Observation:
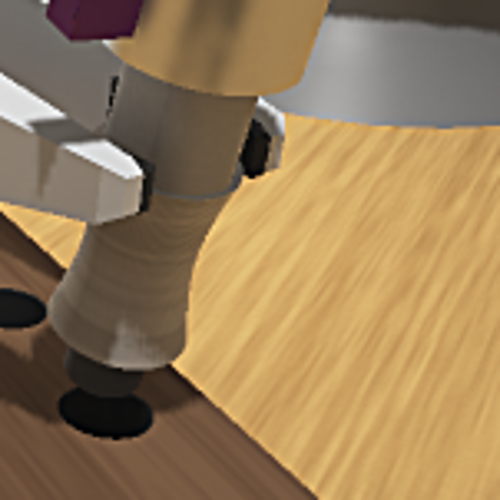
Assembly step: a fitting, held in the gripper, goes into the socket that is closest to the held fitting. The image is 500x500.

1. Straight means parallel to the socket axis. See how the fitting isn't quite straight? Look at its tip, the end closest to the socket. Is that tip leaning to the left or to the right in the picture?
Left
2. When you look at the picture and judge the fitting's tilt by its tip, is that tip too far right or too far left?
The tip is too far left.
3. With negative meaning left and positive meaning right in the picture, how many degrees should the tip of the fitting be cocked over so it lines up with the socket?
7.3°
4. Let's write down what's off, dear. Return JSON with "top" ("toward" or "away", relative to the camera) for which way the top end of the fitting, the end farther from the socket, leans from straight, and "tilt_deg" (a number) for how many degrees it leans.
{"top": "toward", "tilt_deg": 8.1}
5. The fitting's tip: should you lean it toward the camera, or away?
toward
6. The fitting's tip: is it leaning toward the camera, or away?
away
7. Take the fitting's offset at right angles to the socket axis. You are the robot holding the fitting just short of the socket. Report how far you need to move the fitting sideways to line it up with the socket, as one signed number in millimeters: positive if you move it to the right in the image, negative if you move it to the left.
+1 mm
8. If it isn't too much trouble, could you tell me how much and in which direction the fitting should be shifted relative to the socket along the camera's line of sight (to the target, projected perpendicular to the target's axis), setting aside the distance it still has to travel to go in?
5 mm toward the camera
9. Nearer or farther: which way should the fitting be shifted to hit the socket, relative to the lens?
Nearer
